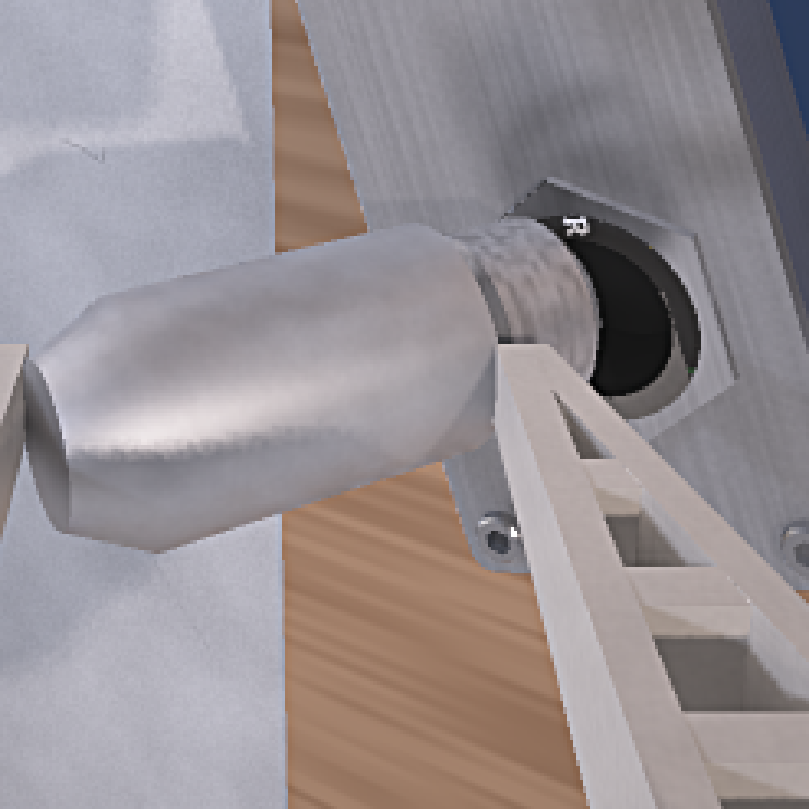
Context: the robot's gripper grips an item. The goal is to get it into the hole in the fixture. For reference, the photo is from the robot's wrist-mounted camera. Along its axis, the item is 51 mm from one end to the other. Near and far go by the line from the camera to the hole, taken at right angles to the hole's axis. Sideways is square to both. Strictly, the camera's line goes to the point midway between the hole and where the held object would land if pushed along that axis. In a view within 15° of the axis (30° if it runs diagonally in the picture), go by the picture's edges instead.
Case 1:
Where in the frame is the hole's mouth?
(587, 318)
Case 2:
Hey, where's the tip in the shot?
(558, 300)
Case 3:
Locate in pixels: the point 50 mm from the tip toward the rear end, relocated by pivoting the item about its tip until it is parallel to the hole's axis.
(300, 647)
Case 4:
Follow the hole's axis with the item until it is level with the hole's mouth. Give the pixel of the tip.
(586, 262)
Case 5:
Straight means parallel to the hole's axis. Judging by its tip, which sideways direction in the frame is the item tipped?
Right
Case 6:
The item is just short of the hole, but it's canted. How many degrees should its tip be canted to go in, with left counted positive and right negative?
+29°
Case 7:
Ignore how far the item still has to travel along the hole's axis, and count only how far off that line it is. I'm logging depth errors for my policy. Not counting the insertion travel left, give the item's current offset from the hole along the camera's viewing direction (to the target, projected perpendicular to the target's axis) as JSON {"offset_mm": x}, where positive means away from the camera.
{"offset_mm": -5.3}
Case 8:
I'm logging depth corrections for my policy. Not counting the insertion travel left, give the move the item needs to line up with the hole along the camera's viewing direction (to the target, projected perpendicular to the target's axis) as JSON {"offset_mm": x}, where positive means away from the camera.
{"offset_mm": 5.3}
